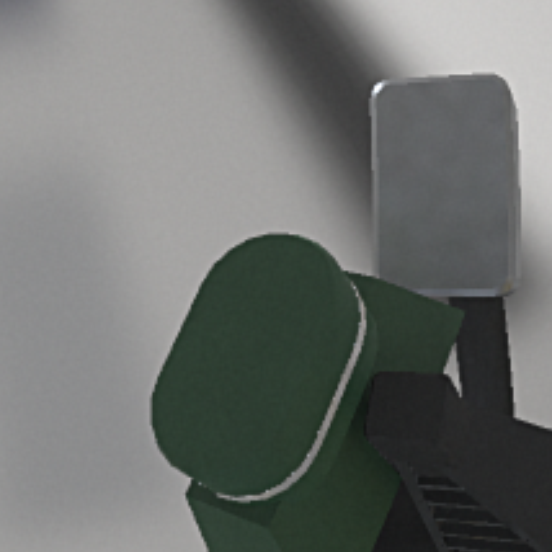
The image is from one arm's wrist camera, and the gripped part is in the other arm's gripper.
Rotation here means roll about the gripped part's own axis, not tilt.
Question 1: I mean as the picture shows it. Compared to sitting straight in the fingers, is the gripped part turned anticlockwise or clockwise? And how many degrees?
13° clockwise
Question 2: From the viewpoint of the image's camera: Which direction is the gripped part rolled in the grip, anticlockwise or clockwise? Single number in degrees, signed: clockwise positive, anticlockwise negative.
13
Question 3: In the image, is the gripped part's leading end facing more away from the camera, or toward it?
Toward
